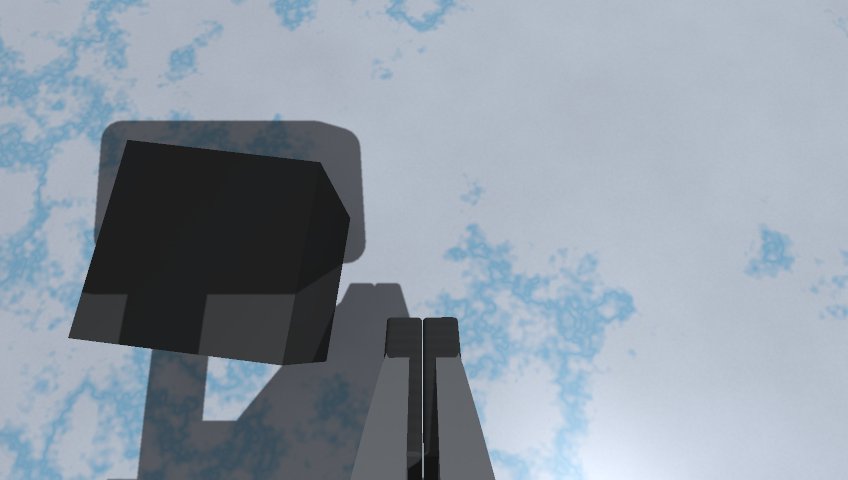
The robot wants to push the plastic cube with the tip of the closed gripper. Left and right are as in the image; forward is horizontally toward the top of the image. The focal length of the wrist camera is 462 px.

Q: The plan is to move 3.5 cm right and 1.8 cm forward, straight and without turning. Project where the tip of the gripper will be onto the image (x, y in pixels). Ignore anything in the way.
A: (575, 269)

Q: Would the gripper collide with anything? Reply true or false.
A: false
